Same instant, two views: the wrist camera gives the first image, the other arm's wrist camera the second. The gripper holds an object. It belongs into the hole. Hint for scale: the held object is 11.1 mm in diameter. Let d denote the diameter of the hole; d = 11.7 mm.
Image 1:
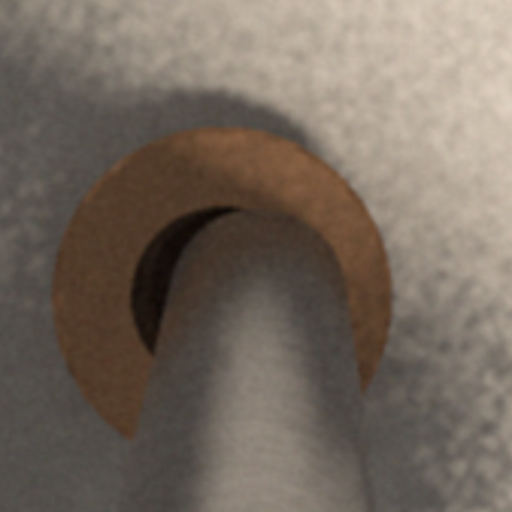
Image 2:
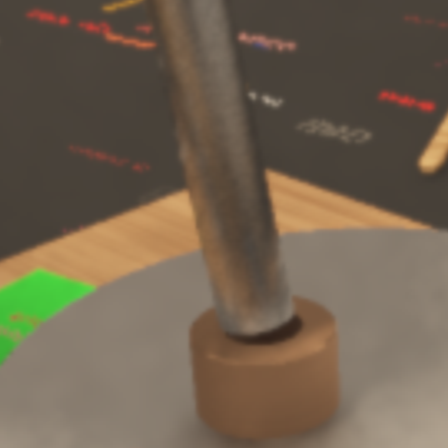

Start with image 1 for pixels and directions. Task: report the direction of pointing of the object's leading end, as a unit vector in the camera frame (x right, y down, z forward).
[-0.02, -0.24, 0.97]

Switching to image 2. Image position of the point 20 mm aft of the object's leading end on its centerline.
(228, 188)

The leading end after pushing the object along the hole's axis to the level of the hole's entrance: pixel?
(257, 333)

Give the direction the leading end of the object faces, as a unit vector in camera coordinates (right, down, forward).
[0.13, 0.90, 0.43]

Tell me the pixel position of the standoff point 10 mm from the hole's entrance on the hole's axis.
(259, 265)

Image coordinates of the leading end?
(256, 316)

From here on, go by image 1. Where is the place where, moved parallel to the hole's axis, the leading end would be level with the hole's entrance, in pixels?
(259, 295)

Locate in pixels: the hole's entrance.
(222, 298)

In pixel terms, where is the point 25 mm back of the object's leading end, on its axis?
(254, 376)

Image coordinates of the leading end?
(259, 296)

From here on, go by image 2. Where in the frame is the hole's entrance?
(263, 326)

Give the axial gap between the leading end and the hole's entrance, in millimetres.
3

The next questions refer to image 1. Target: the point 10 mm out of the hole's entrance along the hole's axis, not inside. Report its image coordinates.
(219, 303)

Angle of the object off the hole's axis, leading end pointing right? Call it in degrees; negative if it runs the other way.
0.1

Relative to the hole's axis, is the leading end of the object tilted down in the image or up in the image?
up

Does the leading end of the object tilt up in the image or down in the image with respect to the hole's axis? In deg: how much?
8.3 degrees up

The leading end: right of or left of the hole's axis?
right

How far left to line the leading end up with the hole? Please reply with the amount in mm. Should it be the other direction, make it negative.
2
